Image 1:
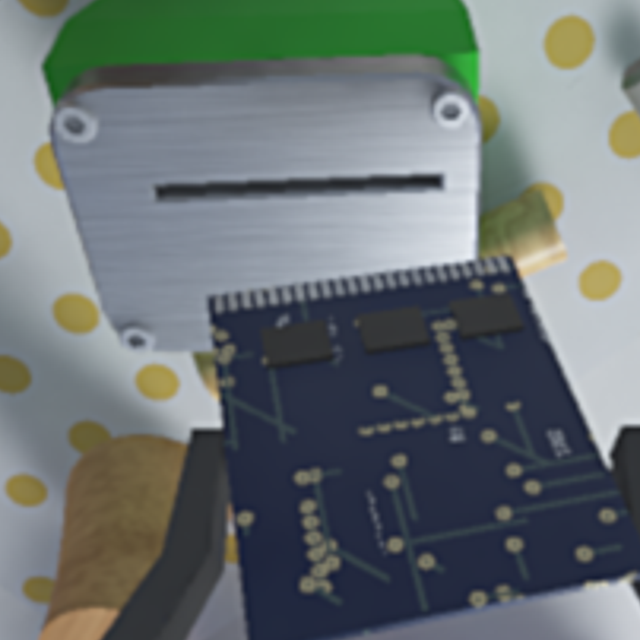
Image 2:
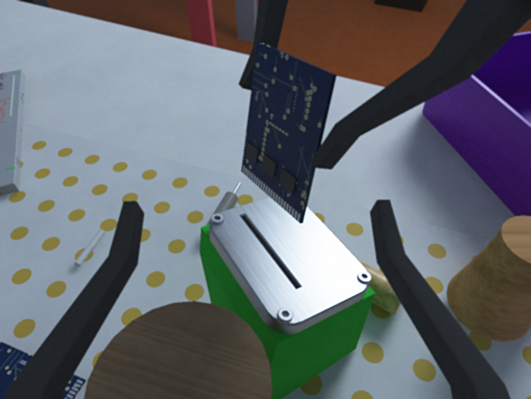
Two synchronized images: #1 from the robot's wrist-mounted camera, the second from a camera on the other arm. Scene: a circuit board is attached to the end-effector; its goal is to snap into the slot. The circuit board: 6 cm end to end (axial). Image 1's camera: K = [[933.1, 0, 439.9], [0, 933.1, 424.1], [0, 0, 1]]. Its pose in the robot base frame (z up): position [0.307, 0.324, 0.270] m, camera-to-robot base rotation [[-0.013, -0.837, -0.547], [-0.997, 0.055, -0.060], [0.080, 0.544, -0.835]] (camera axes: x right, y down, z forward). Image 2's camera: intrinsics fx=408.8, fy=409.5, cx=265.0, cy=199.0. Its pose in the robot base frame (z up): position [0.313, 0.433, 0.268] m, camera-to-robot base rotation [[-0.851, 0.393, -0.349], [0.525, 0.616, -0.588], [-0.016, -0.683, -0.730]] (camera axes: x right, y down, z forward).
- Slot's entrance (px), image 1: (298,187)
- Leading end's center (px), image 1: (363,277)
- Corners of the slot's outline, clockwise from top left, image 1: (152,187), (440,175), (440,188), (155,199)
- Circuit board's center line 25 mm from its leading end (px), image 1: (396,394)
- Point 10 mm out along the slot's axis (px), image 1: (297,219)
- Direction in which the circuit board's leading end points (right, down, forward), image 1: [-0.23, -0.74, 0.63]
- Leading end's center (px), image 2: (269,195)
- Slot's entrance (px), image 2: (268,248)
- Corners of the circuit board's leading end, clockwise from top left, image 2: (241,172), (244,171), (302,222), (299,223)
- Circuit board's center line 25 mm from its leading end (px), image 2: (278,143)
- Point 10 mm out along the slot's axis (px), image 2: (272,233)
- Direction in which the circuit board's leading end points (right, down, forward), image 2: [-0.14, 0.85, 0.50]
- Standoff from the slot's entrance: 23.4 mm
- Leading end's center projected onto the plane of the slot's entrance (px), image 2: (261,231)
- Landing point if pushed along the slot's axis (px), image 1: (360,199)
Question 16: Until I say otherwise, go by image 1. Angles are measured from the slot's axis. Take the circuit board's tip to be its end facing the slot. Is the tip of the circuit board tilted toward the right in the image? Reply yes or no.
no
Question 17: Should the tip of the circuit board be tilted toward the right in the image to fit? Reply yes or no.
yes
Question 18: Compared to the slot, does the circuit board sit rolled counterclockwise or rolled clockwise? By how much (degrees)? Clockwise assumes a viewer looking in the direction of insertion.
0°
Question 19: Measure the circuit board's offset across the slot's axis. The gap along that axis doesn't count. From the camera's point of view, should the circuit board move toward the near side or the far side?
Toward the near side.
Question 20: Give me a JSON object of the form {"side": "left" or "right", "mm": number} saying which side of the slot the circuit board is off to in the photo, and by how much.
{"side": "right", "mm": 10.5}
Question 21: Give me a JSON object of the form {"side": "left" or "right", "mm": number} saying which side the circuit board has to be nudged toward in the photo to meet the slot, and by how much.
{"side": "left", "mm": 10.5}
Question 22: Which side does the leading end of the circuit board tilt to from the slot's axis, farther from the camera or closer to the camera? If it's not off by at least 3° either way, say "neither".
Closer
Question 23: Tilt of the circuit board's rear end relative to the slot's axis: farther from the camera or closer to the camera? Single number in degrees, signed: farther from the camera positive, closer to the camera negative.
5
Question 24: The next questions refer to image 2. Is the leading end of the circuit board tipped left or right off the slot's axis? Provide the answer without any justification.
Right
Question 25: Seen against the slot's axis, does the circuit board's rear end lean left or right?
Left
